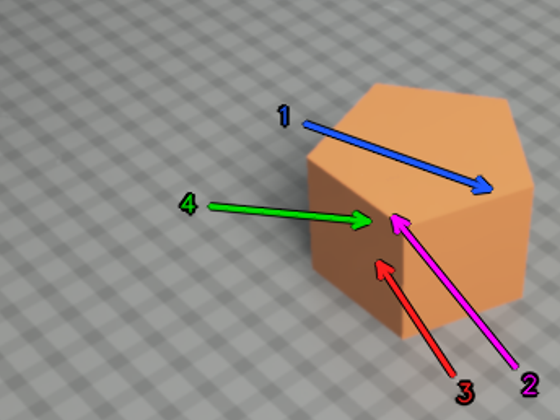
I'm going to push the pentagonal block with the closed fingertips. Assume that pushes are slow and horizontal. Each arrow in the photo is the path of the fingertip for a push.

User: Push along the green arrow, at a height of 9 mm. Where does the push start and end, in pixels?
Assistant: From [210, 206] to [367, 221]

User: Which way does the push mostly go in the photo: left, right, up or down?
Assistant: right

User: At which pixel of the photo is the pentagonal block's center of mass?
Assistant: [423, 205]

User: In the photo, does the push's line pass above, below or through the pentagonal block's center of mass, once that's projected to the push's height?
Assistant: Through it

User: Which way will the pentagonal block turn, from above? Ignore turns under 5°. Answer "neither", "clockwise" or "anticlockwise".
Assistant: neither
